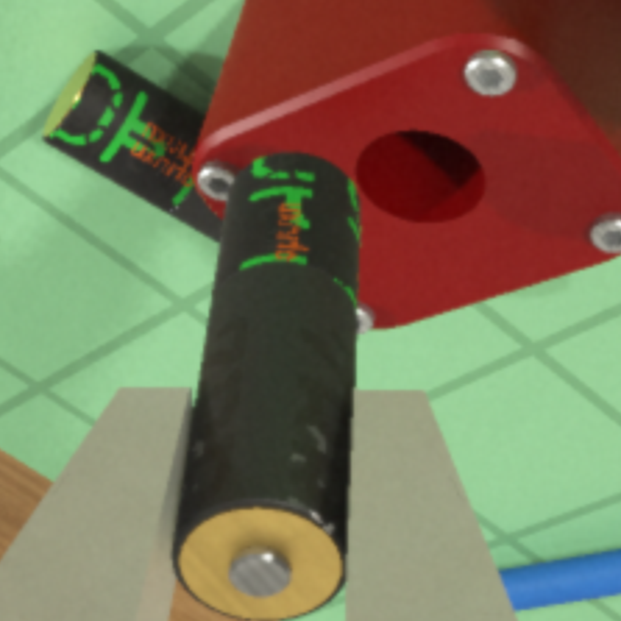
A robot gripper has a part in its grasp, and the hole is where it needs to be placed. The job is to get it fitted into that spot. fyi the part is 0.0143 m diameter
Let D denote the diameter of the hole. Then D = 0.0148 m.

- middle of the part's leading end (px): (293, 206)
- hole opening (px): (420, 178)
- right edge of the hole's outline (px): (484, 192)
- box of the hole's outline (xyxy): [355, 130, 485, 223]
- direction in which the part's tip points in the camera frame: [0.01, -0.57, 0.82]
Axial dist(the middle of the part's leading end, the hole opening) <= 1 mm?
no
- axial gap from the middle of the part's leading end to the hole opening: 10.4 mm
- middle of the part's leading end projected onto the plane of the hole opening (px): (311, 138)
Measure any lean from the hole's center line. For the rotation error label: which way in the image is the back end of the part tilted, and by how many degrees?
Right, 6°
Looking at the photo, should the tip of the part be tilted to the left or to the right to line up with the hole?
To the right.
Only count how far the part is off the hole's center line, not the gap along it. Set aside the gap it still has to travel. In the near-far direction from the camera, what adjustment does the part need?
Move it farther from the camera.
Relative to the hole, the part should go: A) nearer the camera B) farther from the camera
B
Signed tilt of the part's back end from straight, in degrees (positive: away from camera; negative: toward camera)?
-13°
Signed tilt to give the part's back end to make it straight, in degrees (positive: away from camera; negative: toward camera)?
+13°
